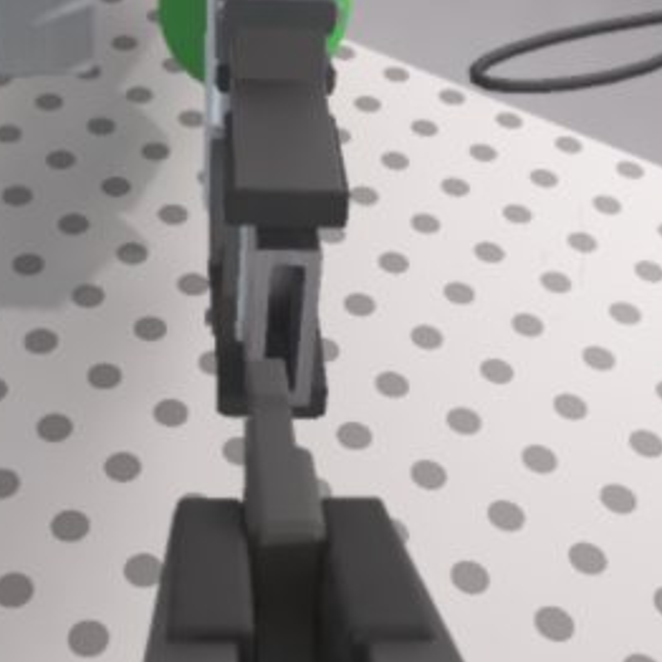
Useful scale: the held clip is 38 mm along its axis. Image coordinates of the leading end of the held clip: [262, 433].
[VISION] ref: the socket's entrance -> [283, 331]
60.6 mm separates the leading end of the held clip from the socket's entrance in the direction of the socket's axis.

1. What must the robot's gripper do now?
Twist the held clip 2 degrees clockwise, as seen from its tail end. Move the held clip 4.8 mm right and 21.2 mm away from the camera. Then guide it straight in.
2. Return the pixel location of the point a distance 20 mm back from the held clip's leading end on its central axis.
[273, 526]
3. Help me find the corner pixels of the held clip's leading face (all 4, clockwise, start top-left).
[244, 359], [284, 358], [279, 500], [243, 501]
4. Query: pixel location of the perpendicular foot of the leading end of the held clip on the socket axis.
[304, 542]
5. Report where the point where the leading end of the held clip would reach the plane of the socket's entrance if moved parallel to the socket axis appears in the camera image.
[250, 236]
